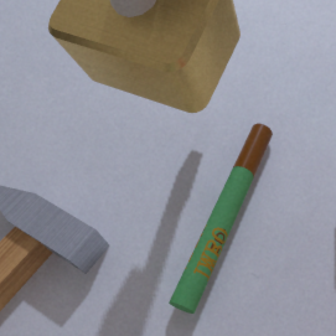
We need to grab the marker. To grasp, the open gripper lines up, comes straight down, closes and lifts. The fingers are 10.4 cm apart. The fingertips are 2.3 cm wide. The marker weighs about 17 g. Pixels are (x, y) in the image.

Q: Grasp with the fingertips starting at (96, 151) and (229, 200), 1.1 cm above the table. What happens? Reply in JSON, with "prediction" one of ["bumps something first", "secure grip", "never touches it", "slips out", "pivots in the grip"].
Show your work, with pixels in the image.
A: Way in: a finger hits the marker at (222, 210).
Answer: {"prediction": "bumps something first"}
